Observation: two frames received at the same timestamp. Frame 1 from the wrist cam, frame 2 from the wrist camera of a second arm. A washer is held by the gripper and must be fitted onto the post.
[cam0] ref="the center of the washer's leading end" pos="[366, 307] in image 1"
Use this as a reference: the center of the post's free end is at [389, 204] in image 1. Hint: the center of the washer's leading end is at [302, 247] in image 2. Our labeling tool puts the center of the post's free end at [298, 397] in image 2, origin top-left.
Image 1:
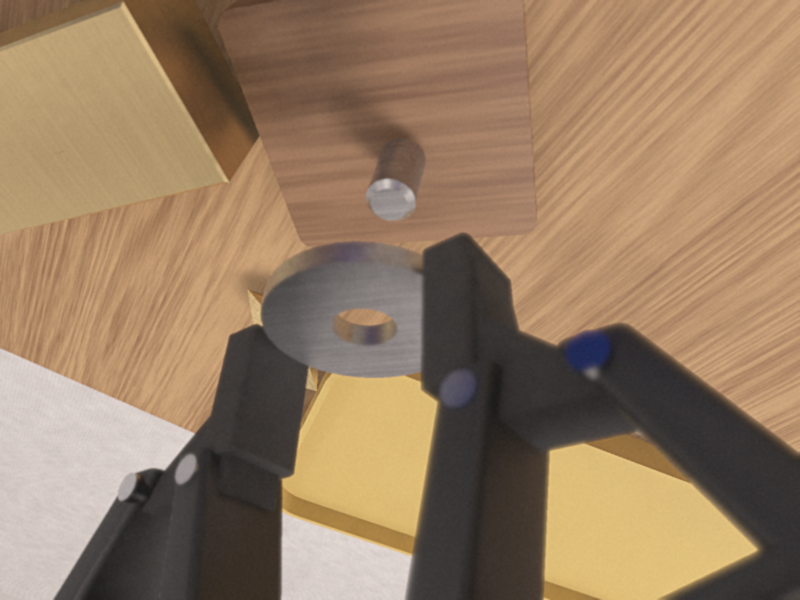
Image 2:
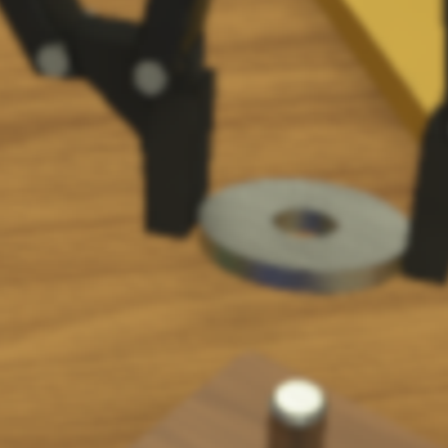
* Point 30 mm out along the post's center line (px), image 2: [310, 254]
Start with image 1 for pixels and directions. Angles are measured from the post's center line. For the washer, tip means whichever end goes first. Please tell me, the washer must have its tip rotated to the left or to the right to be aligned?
To the right.
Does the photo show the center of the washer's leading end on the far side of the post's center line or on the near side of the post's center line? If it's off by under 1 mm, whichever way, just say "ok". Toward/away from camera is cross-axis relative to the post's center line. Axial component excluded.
ok
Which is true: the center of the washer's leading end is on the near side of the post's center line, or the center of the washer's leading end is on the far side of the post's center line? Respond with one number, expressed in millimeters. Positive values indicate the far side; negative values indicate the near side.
-0.7
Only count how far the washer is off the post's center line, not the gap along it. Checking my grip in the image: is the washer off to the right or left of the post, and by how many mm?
Right, 1.2 mm
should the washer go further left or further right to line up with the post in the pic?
further left
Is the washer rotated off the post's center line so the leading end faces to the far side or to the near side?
Near side
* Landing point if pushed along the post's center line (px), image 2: [291, 394]
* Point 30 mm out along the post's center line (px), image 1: [359, 305]
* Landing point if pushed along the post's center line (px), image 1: [395, 203]
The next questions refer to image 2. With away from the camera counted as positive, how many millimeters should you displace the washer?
-0.7 mm
